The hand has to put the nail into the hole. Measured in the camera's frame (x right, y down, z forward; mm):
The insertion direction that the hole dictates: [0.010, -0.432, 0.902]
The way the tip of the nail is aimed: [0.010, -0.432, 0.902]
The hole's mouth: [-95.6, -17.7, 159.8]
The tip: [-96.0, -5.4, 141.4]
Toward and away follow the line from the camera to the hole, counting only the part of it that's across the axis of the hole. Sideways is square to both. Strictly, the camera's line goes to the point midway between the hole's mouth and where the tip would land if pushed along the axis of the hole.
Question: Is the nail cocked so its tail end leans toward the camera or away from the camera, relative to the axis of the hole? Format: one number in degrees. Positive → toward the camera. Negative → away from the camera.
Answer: 0

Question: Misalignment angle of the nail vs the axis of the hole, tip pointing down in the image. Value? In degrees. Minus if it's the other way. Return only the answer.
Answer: 0

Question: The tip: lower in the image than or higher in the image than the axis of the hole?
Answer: Lower

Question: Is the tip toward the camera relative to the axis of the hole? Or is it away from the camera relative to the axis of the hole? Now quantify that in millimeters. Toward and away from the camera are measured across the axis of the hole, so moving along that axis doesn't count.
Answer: Away, 1.7 mm
